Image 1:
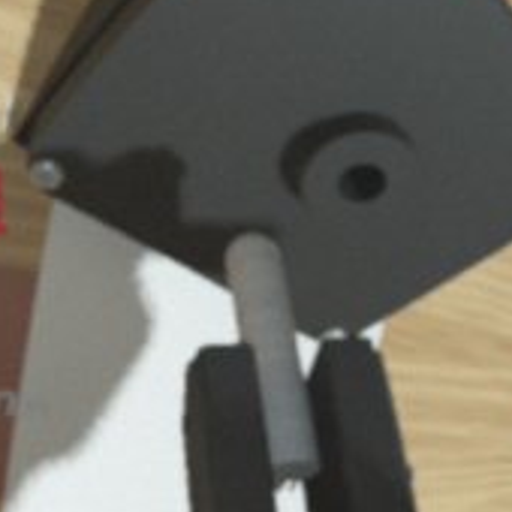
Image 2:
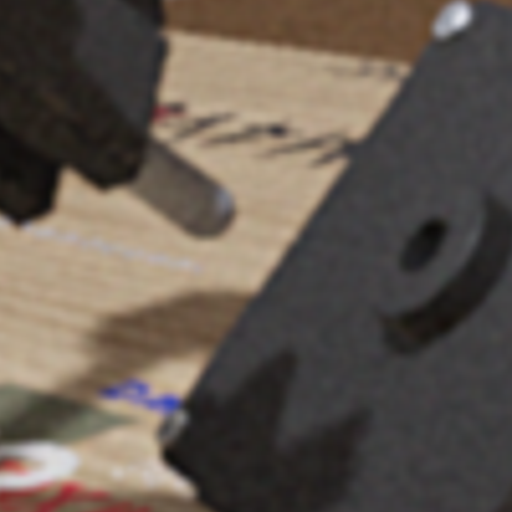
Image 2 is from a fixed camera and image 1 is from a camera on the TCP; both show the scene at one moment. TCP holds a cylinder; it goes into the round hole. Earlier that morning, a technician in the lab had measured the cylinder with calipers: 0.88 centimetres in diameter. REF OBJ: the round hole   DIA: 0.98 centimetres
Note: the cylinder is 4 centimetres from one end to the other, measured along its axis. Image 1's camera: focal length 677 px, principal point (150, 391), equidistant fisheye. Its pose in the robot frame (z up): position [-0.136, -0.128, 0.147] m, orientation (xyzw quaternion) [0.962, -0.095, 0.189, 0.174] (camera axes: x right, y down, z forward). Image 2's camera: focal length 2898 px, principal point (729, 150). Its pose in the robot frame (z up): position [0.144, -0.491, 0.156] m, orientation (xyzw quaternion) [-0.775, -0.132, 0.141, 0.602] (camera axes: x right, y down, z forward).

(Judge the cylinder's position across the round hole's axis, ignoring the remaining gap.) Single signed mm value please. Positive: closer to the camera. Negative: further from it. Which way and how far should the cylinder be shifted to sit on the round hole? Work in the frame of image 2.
18

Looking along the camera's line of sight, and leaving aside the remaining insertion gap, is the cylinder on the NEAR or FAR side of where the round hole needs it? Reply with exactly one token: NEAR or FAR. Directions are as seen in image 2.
FAR

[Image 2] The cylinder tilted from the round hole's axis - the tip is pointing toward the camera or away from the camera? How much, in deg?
Away, 8°

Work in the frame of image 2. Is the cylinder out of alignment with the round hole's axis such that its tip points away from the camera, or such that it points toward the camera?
Away
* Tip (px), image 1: (249, 240)
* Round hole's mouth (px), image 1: (362, 183)
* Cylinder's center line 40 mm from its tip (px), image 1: (288, 470)
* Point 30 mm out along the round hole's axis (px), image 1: (390, 306)
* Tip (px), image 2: (226, 225)
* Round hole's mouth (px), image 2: (423, 245)
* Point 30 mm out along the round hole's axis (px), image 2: (267, 129)
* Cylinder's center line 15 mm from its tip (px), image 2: (153, 172)
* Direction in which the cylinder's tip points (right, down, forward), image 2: [0.58, 0.51, 0.63]
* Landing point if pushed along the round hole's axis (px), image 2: (319, 291)
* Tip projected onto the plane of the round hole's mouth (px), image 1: (244, 170)
